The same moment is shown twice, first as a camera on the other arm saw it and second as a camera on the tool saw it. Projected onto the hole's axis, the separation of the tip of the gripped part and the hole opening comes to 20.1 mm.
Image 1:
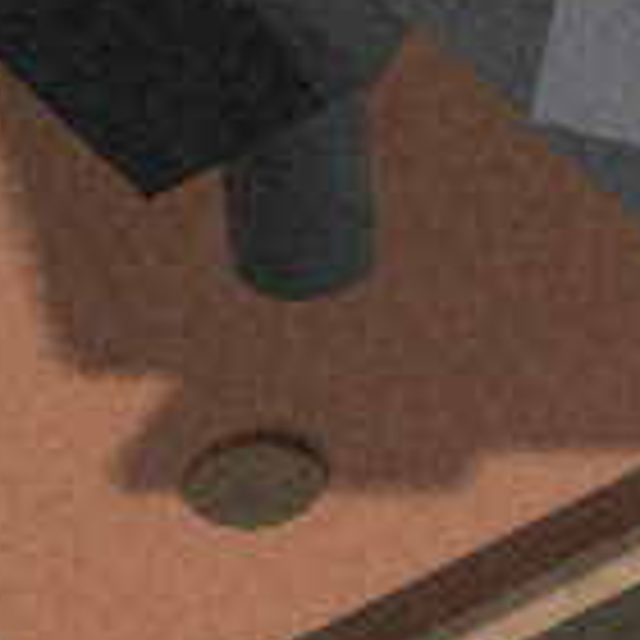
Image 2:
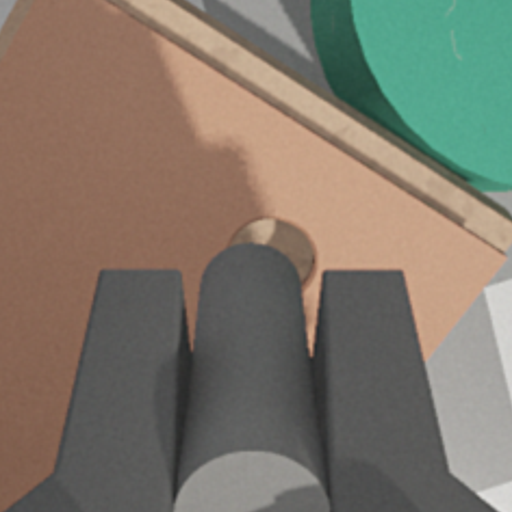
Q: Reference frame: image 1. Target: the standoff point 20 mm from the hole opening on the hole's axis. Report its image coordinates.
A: [228, 258]
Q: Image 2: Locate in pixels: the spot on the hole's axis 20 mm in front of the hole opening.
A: [274, 332]
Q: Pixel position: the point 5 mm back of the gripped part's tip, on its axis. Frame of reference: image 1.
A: [298, 194]
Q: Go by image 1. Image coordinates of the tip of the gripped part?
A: [304, 251]
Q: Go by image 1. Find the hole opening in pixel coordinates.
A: [254, 473]
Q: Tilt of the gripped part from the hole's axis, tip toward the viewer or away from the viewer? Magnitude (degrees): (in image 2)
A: 0 degrees
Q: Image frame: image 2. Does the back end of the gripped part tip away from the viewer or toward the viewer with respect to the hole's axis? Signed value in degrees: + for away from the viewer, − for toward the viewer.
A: 0
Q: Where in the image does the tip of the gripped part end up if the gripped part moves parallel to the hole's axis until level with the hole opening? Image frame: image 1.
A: [326, 468]
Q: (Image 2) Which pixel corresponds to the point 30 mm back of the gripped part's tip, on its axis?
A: [251, 449]
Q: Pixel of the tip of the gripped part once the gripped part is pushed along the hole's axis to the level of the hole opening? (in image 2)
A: [250, 224]
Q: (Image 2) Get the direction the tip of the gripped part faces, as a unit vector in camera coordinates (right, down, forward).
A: [0.00, -0.37, 0.93]
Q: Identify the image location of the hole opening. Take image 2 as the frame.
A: [270, 261]
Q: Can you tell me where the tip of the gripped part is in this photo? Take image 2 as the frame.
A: [250, 290]
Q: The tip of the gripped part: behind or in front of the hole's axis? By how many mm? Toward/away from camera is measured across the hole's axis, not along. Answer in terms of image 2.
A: In front, 5 mm
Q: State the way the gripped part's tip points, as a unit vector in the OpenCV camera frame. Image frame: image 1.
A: [0.09, 0.78, 0.62]
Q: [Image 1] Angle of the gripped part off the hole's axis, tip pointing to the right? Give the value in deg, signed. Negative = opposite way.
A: 0
